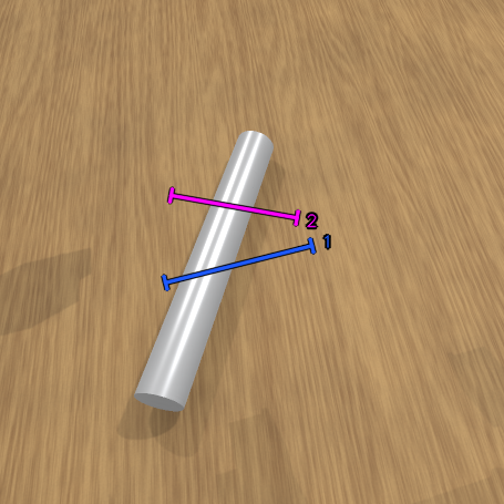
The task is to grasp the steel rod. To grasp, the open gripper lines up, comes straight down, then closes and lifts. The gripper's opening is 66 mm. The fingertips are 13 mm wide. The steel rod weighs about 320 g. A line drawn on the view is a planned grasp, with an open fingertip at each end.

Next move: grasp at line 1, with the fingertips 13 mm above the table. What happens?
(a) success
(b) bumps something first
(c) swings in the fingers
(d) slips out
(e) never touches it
d
